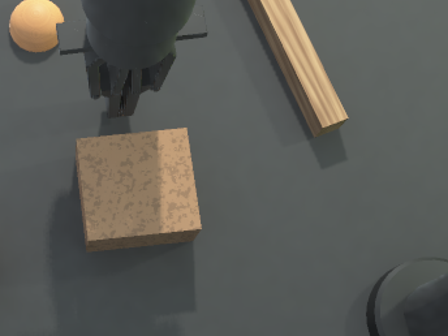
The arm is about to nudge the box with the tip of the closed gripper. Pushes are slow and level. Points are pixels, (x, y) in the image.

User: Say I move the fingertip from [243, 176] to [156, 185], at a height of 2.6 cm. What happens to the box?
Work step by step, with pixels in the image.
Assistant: In the image, it goes mostly left.
The center of mass is at [135, 190].
The push's line passes through the center of mass.
Pushing left, through the center of mass, slides it with almost no turn.
Answer: It slides along with almost no turn.
